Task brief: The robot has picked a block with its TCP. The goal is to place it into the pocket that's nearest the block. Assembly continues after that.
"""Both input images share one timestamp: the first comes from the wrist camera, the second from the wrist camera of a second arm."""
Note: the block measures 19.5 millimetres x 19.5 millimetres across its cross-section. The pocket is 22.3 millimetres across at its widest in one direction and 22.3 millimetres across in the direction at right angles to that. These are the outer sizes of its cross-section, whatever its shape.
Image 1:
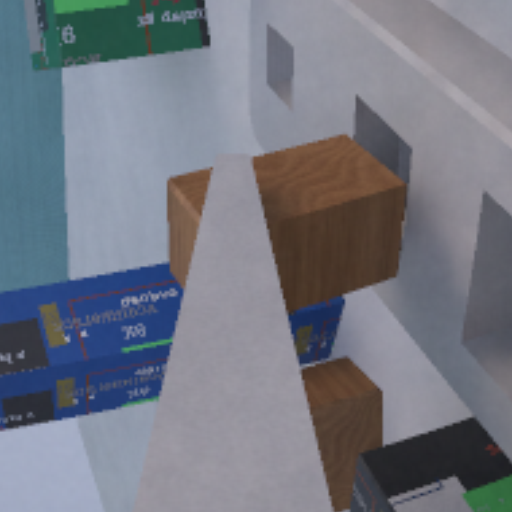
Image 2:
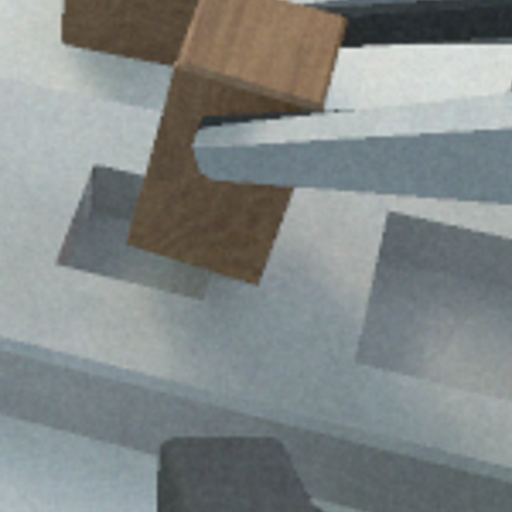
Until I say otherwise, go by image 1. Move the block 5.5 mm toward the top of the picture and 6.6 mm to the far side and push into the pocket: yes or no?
No. Swing the block's back end 3° toward the top of the picture and 5° to the far side, pivoting on its tip. Then make that move, and push it straight in.
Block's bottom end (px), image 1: (374, 203)
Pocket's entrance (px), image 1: (378, 171)
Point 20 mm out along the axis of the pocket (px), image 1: (280, 192)
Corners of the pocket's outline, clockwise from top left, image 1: (356, 94), (412, 148), (402, 252), (350, 192)
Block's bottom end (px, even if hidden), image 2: (205, 222)
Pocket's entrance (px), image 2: (146, 229)
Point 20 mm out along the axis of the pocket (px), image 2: (158, 132)
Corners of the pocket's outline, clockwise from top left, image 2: (94, 163), (235, 196), (203, 300), (54, 264)
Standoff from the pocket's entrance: 5.2 mm
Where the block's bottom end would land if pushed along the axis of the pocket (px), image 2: (201, 246)
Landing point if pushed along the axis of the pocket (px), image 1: (400, 197)
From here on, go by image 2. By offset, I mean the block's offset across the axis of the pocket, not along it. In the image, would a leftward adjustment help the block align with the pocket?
Yes
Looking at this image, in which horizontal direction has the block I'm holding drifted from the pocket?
To the right.
